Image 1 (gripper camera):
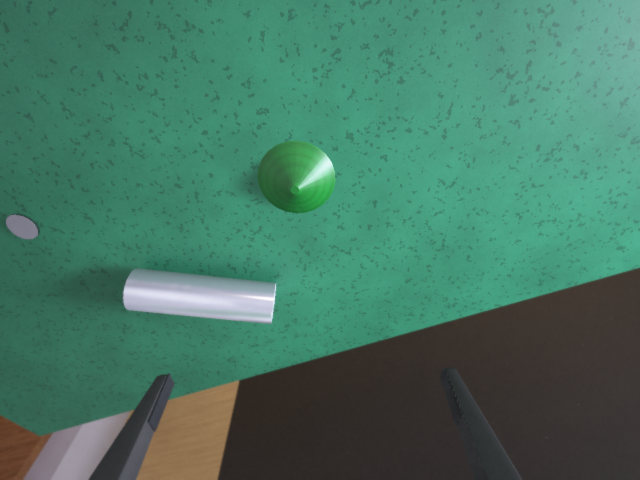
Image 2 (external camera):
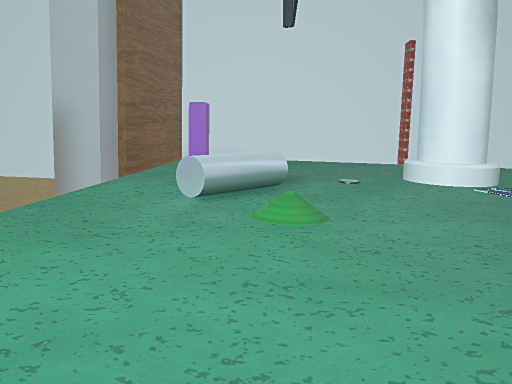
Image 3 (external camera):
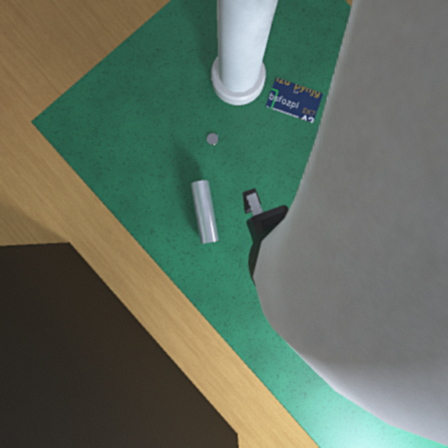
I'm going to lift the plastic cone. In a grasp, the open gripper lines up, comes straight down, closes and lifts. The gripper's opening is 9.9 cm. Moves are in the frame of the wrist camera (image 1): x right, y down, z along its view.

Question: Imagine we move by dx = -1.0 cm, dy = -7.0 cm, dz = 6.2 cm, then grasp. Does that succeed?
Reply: No.
